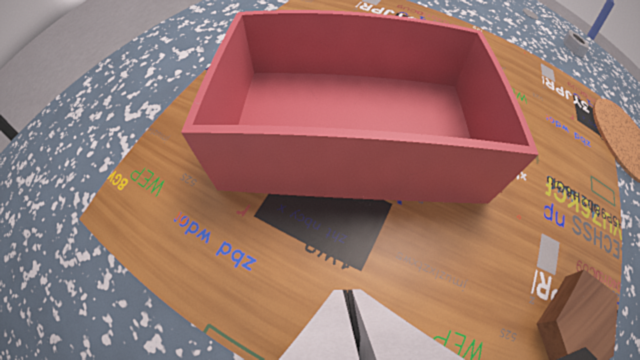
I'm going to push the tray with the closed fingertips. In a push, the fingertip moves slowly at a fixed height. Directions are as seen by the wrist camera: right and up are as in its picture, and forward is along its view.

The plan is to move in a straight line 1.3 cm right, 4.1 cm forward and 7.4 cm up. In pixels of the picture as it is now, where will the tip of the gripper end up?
(366, 103)

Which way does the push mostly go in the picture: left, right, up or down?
up

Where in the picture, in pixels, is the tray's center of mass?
(361, 105)

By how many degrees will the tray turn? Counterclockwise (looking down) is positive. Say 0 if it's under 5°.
0

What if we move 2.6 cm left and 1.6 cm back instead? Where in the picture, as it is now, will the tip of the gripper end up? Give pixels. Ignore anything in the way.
(254, 326)
